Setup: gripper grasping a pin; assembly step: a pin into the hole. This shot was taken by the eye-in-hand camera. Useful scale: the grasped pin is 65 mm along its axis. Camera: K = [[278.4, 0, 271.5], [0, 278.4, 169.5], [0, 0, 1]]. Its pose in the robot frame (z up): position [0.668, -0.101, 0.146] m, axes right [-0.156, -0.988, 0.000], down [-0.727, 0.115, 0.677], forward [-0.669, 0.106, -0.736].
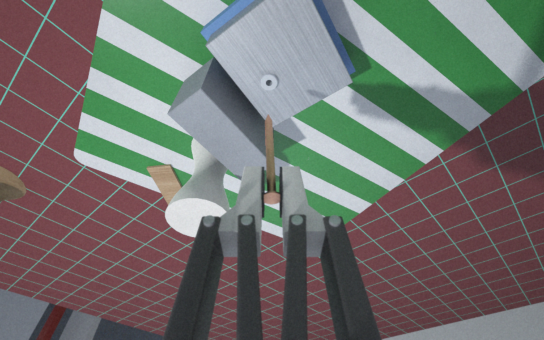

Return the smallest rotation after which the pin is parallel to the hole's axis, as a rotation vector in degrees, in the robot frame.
[-1, 7, 0]

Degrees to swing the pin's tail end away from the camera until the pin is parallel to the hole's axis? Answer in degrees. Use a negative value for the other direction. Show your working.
Tip at [268, 114]
50 mm back along its center line: [270, 175]
If it were straight, that would be at [267, 167]
The difference has a component of 8.9 px away from the camera
At about 1.43 px/mm, that's 8.9 / 1.43 = 6.2 mm
Its tail end leans asin(6.2 / 50) = 7° that way, so its tip points towards the camera
Answer: -7

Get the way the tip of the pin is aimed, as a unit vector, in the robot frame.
[0.13, 0.02, -0.99]

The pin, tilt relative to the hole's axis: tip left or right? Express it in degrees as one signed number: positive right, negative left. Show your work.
Tip at [268, 114]
50 mm back along its center line: [270, 175]
If it were straight, that would be at [267, 167]
The difference has a component of 3.9 px right
At about 1.95 px/mm, that's 3.9 / 1.95 = 2.0 mm
Its tail end leans asin(2.0 / 50) = 2° that way, so its tip points left
Answer: -2
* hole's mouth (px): [269, 82]
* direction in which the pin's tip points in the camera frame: [-0.04, -0.76, 0.64]
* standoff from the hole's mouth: 45.0 mm
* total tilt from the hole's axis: 8°
